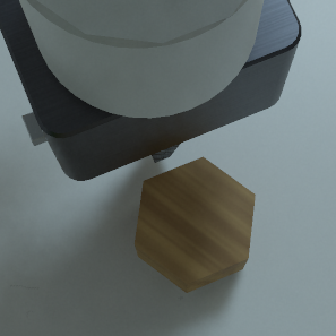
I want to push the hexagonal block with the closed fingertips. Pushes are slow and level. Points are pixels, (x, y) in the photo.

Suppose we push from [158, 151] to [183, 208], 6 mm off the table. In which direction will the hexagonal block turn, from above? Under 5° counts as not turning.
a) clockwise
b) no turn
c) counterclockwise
b
